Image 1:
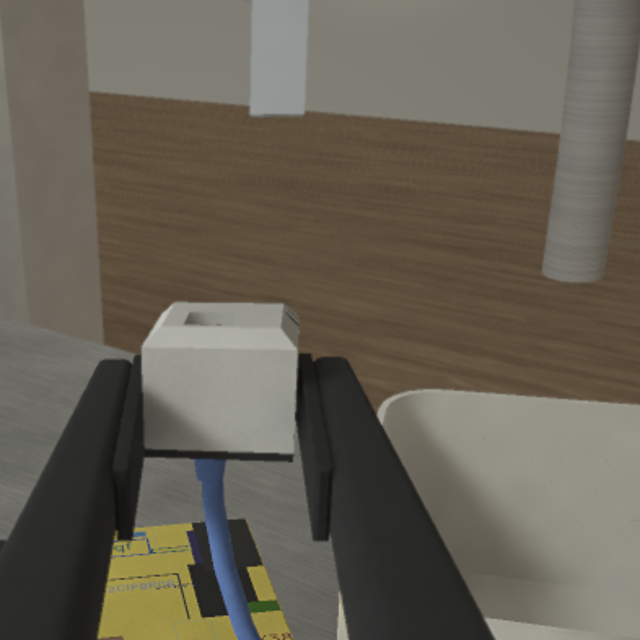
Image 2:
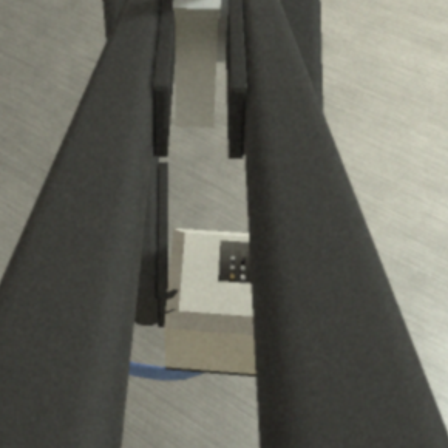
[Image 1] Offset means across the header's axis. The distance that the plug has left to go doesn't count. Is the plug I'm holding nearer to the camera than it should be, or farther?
It's nearer than it should be.
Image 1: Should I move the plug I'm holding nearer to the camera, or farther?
I should move it farther.
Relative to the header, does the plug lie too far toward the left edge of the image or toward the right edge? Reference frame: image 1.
It lies too far toward the right edge.
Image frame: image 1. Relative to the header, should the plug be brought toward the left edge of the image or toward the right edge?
It should be brought toward the left edge.
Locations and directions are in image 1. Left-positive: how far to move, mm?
8.4 mm
